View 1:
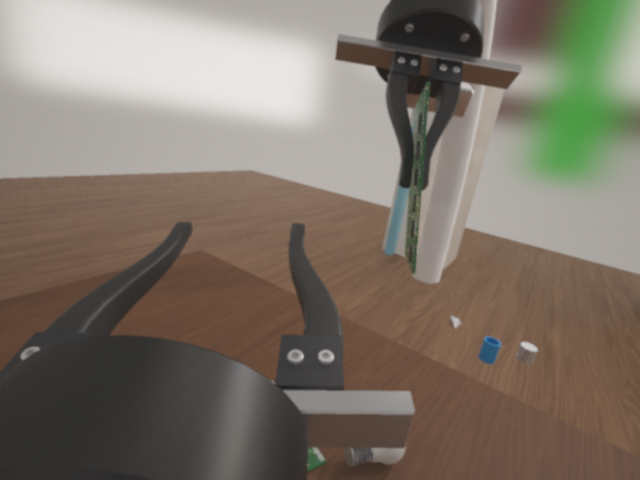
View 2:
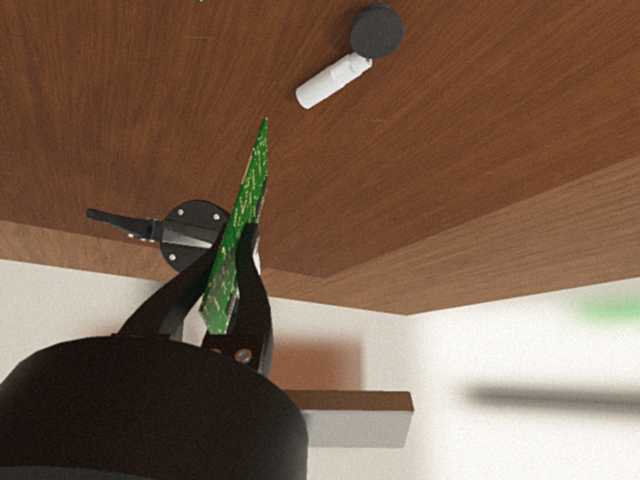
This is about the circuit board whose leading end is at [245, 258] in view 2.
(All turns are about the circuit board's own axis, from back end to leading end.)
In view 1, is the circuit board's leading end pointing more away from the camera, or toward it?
toward
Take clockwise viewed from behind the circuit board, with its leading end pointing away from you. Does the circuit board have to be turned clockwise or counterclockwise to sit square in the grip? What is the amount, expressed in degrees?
counterclockwise, 8°
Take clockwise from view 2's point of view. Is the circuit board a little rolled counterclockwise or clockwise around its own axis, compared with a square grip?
clockwise
